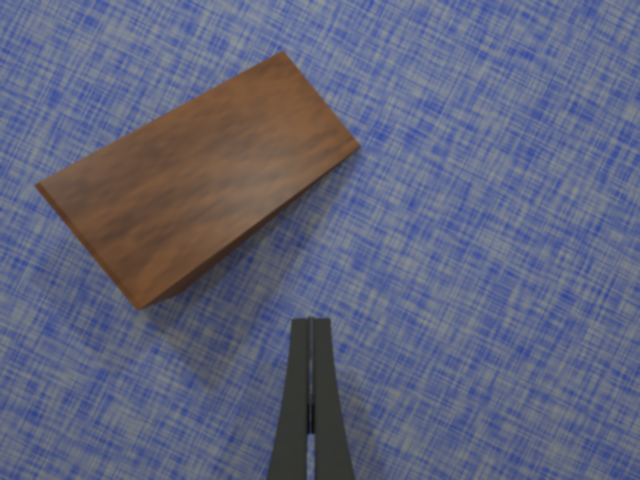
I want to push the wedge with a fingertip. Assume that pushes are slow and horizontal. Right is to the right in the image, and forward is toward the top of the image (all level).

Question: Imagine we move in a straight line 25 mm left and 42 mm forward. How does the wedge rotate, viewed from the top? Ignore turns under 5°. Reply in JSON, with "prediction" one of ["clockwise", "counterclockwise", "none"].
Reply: {"prediction": "counterclockwise"}

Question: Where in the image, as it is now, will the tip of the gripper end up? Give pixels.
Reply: [240, 216]

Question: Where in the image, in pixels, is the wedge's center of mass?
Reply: [196, 190]

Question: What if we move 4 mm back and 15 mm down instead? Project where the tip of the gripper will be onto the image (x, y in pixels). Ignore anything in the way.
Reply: [311, 334]
